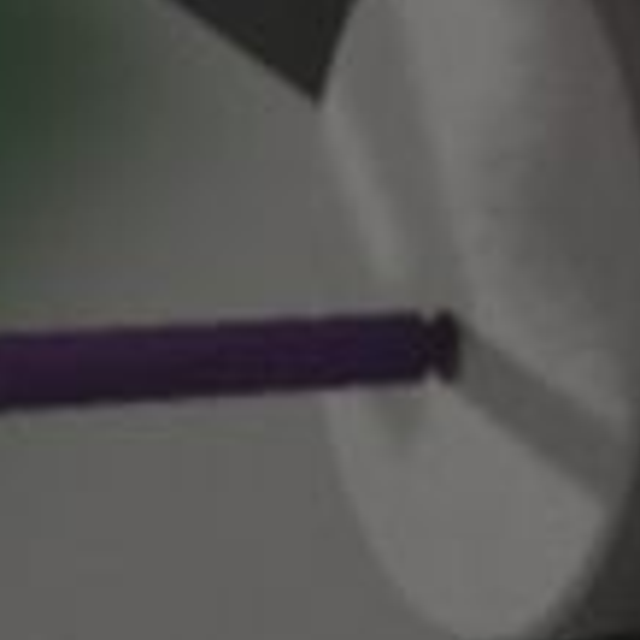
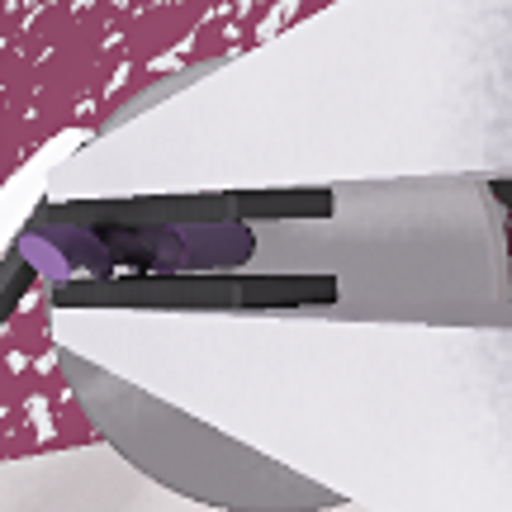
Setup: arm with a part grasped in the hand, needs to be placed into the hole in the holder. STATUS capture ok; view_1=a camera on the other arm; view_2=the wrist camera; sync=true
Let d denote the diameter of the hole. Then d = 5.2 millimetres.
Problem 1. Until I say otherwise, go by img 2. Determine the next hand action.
It's lined up and straight, so guide it straight in.
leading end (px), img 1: (423, 347)
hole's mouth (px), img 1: (445, 347)
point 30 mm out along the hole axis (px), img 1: (16, 374)
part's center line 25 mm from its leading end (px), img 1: (68, 369)
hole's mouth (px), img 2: (231, 243)
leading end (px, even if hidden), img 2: (230, 243)
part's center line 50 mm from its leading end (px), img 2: (108, 252)
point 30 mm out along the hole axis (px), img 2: (165, 249)
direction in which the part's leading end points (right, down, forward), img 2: [0.26, 0.06, 0.96]
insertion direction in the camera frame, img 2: [0.26, 0.06, 0.96]
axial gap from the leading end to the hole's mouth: 2 mm
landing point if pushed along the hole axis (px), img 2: (233, 243)
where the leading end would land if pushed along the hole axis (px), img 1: (444, 346)
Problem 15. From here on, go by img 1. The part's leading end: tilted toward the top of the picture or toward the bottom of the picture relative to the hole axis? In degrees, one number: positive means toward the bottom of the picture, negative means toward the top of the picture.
0
